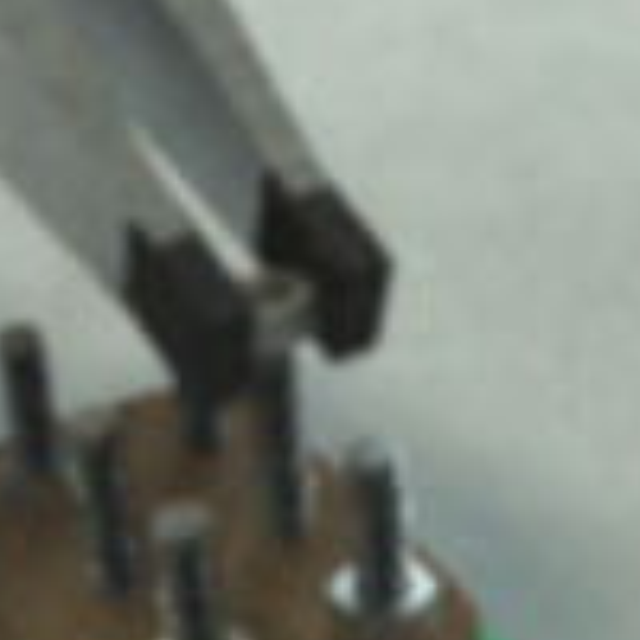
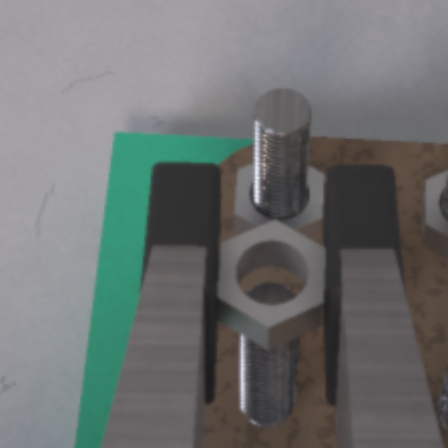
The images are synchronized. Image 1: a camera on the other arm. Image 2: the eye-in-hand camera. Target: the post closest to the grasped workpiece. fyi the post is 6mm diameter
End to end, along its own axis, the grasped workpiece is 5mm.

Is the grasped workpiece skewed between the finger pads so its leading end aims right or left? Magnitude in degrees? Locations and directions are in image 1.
Can't tell exactly from this view: probably between 7° left and 28° right. I'd look again from closer, or from another side.
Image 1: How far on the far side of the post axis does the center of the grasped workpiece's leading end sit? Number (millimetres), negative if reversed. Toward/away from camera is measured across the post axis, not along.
0
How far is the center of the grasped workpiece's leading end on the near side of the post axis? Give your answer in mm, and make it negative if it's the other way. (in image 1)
0
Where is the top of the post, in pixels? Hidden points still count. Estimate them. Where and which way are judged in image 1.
(270, 358)
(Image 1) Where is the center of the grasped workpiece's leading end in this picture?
(266, 335)
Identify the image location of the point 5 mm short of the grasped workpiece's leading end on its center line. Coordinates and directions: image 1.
(262, 294)
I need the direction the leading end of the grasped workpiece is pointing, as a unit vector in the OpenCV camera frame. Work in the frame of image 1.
[0.13, 0.80, 0.58]
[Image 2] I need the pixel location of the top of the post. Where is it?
(270, 307)
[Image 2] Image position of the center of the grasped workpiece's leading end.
(271, 298)
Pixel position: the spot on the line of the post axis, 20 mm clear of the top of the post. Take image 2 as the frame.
(273, 202)
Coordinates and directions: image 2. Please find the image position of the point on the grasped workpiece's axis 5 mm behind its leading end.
(271, 272)
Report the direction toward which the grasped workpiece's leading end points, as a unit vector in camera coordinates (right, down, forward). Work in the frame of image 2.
[-0.03, 0.56, 0.83]
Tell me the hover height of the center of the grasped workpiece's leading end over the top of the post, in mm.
3
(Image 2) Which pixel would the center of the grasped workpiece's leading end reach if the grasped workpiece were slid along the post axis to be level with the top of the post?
(270, 310)
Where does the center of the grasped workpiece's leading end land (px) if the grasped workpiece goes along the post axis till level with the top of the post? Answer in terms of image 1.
(268, 357)
